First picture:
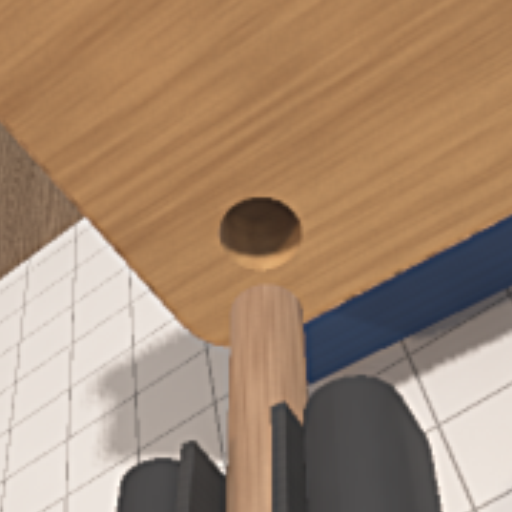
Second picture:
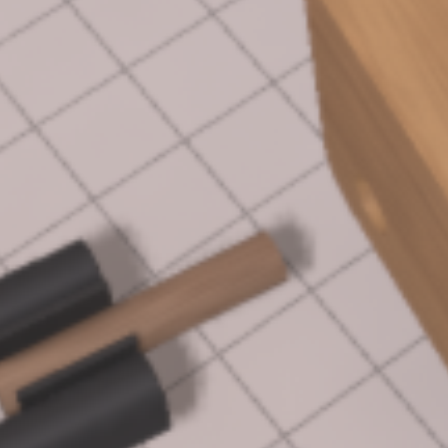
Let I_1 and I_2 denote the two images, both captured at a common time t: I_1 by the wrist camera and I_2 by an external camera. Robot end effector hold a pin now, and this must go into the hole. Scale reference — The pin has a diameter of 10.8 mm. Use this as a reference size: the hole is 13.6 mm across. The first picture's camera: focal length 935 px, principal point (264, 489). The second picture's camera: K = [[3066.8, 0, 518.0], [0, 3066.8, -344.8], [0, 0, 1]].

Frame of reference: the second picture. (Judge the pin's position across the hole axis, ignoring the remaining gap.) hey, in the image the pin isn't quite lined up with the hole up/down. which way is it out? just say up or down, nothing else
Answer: down

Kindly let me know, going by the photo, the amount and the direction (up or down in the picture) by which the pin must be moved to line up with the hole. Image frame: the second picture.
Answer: Up, 1 mm
